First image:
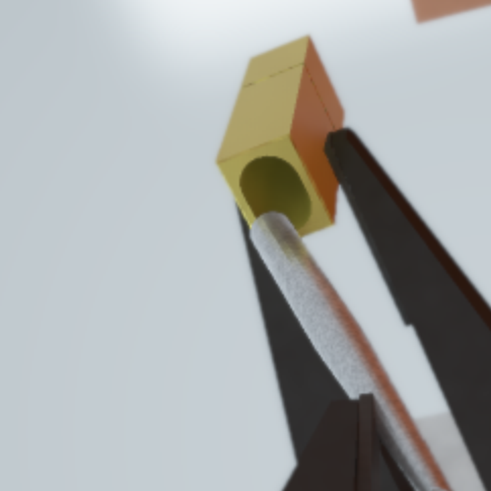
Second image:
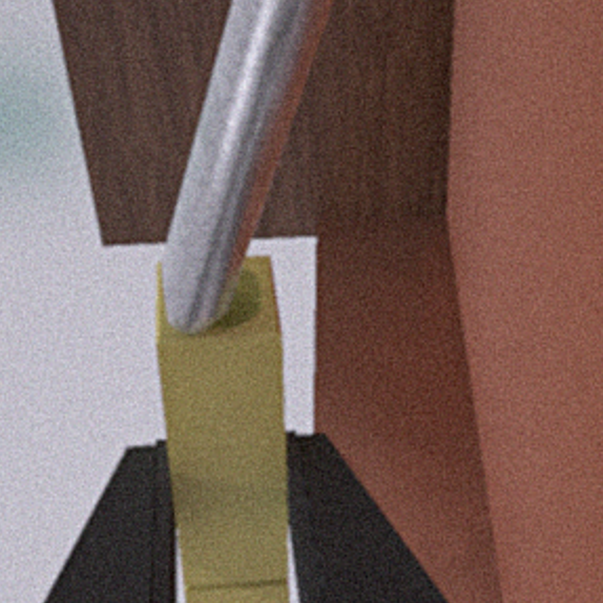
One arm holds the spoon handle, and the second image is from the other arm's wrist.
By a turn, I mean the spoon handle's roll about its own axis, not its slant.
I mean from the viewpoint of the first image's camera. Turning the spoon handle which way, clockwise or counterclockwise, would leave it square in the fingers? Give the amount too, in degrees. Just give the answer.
22 degrees clockwise

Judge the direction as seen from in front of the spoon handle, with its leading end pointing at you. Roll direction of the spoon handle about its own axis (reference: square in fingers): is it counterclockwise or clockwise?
Clockwise
